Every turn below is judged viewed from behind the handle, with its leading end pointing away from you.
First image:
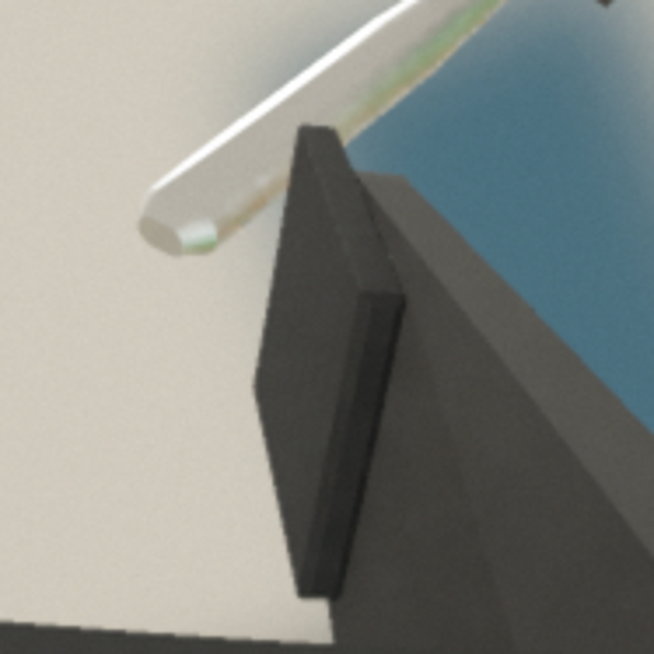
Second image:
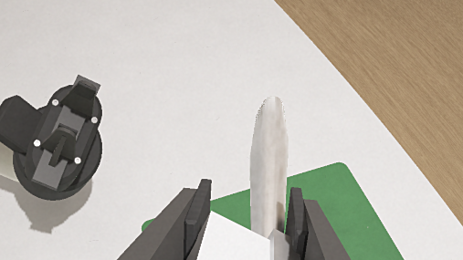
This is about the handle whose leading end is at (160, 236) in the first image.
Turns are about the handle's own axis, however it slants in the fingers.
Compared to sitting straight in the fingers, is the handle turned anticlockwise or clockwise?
Clockwise
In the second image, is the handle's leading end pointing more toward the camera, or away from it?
Away
